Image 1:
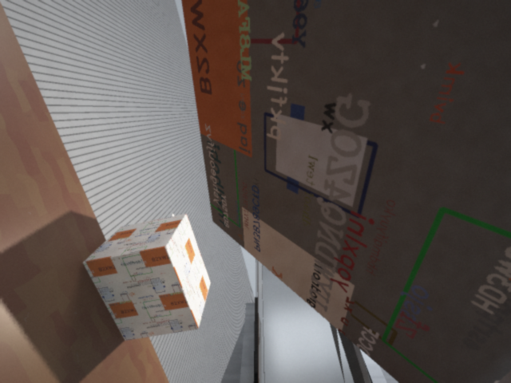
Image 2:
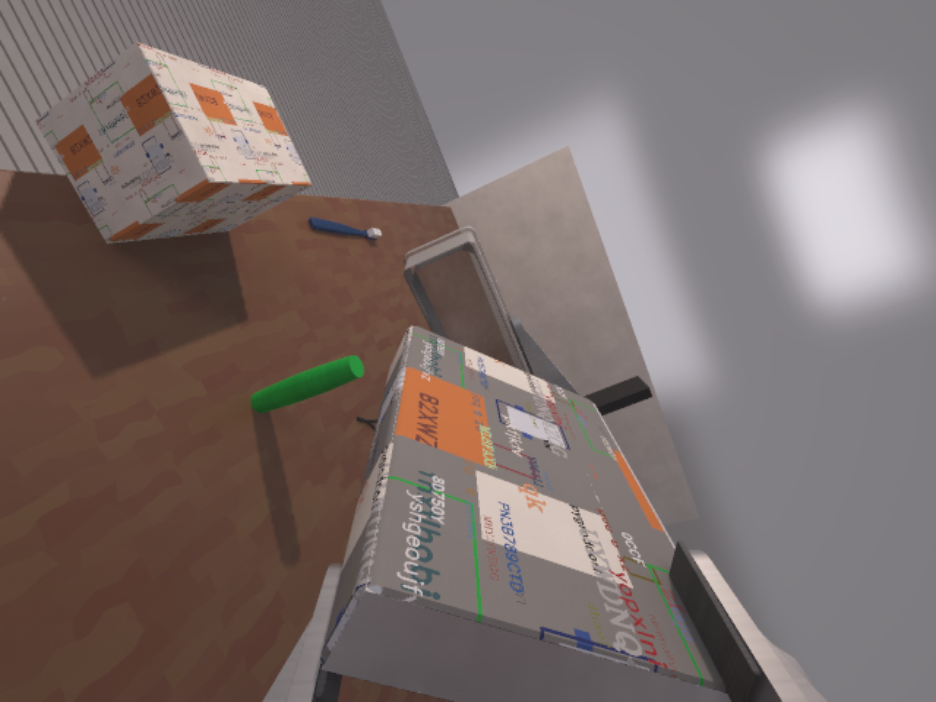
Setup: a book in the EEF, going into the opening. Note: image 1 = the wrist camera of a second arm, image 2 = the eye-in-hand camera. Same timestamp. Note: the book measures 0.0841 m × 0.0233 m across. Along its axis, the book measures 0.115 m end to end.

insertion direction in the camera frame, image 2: [-0.05, -0.41, 0.91]
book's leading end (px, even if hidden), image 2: x=494, y=387
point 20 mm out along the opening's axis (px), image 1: x=304, y=257
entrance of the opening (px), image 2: x=480, y=350
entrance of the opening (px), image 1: x=299, y=294

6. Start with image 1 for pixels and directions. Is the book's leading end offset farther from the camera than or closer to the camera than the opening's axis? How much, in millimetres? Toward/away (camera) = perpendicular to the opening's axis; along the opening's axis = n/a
closer, 7 mm

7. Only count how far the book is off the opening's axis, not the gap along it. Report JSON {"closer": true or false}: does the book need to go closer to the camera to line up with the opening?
{"closer": false}
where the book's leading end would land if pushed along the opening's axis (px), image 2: x=489, y=362

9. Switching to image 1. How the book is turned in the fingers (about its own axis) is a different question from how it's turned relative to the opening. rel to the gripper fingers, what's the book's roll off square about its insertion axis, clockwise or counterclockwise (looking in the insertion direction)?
clockwise

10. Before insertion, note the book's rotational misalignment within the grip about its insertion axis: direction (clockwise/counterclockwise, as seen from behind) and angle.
Clockwise, 26°
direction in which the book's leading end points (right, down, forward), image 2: [-0.05, -0.41, 0.91]

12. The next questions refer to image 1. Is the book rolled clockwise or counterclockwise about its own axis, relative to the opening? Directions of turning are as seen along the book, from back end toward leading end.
counterclockwise
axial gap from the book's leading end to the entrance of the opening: 23 mm

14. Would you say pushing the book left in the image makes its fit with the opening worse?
No

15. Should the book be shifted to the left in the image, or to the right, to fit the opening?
It should be shifted to the left.

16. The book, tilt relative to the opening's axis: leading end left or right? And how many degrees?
0°
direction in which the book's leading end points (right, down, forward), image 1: [0.02, 0.85, 0.53]
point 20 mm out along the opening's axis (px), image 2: x=484, y=370
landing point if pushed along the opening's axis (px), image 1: x=306, y=311
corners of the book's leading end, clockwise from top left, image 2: x=410, y=324, x=593, y=402, x=567, y=441, x=388, y=370
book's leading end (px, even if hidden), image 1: x=312, y=266
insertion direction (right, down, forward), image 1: [0.02, 0.85, 0.53]
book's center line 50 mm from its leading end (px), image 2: x=509, y=465
